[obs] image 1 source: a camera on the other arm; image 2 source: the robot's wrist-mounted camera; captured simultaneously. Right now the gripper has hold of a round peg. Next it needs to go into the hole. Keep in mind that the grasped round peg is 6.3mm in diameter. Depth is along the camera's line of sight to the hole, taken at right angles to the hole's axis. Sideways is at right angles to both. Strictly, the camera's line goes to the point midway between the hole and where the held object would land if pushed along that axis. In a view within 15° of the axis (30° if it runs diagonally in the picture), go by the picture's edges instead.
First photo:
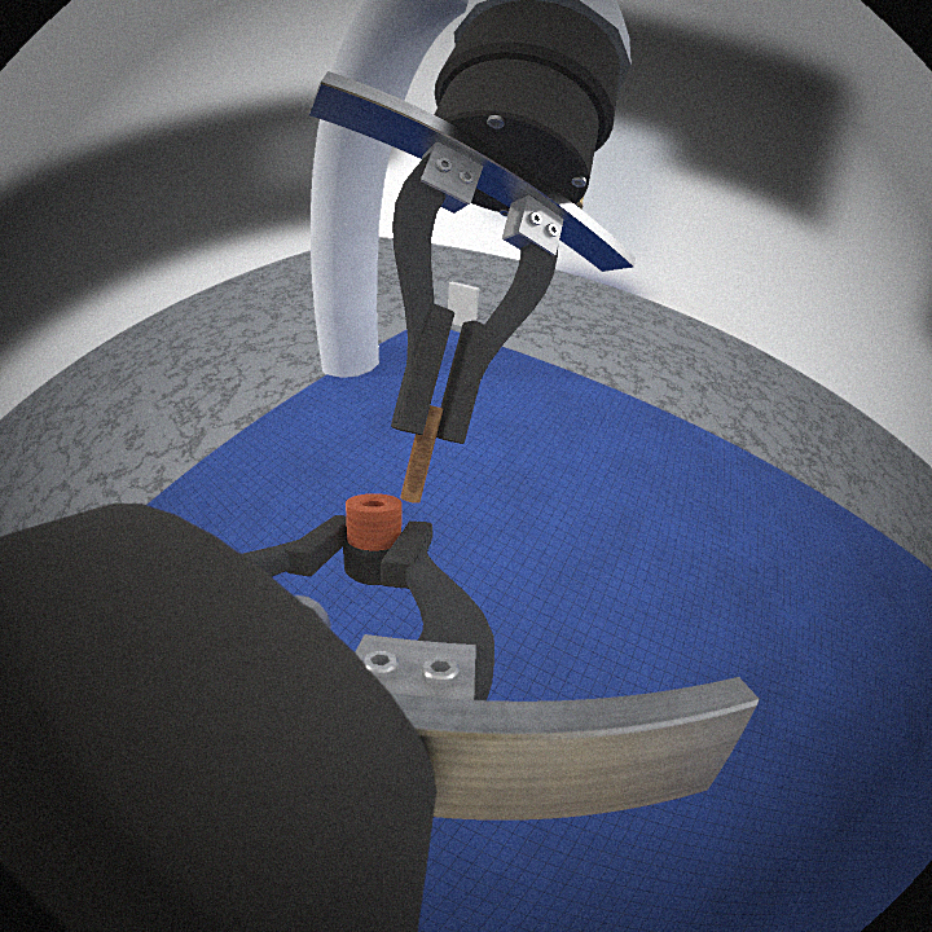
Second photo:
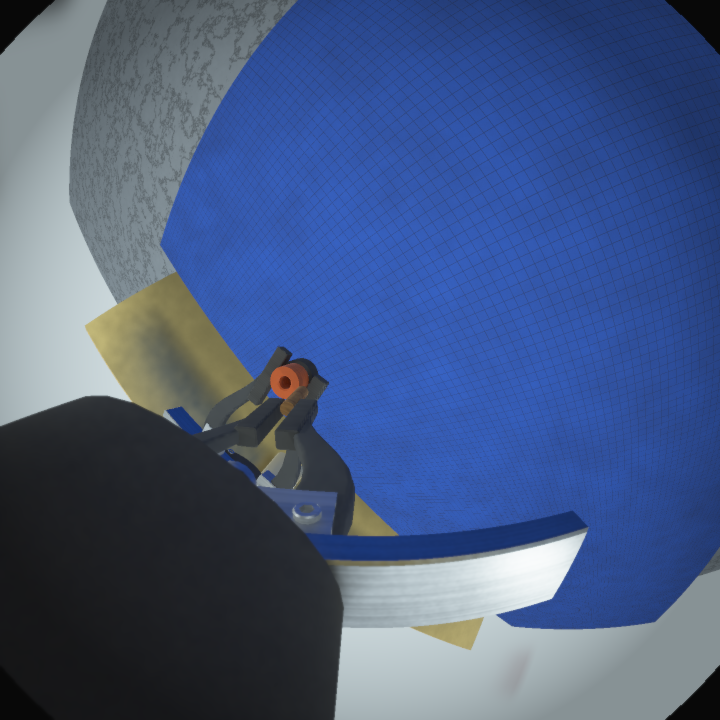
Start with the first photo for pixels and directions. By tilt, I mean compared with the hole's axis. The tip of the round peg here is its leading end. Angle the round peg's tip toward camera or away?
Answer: away
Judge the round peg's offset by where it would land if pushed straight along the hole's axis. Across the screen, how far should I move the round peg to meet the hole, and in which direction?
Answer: 11.2 mm to the left
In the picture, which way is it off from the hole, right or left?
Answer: right
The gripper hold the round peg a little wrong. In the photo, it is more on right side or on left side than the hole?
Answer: Right side
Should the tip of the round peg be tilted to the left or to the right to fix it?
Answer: The tip should be tilted to the right.
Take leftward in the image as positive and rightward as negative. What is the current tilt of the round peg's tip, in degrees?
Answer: 12°
